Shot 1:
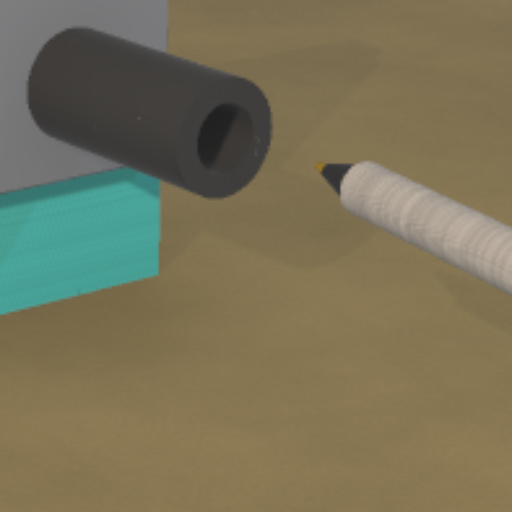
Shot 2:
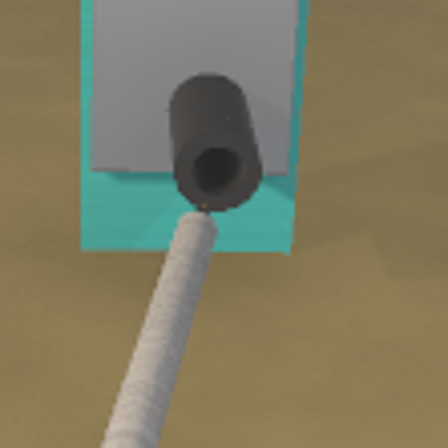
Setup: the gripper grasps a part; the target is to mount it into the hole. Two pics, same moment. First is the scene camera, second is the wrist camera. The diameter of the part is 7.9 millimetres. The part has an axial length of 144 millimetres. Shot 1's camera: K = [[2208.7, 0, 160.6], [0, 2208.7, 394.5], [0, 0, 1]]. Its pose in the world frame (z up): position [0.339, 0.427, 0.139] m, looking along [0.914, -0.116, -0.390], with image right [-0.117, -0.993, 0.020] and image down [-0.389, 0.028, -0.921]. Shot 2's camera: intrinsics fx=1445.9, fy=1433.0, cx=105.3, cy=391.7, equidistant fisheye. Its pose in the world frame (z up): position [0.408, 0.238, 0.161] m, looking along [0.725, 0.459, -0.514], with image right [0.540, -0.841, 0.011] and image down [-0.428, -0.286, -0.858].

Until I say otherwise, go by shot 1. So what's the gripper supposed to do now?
Swing the part's tail end 4° up in the image and 9° away from the camera, pivoting on its leading end. Shift the part 5.1 mm away from the camera. Then push it straight in.
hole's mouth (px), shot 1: [225, 138]
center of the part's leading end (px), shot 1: [317, 165]
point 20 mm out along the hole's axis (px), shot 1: [311, 169]
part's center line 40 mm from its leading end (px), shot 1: [480, 245]
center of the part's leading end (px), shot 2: [204, 205]
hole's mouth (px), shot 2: [217, 171]
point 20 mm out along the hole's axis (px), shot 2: [223, 207]
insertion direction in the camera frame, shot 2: [0.01, -0.51, 0.86]
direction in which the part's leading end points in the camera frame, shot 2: [0.18, -0.50, 0.84]
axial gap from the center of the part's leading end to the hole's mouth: 25.8 mm
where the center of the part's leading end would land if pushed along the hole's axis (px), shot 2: [198, 159]
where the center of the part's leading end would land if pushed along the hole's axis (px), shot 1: [204, 125]
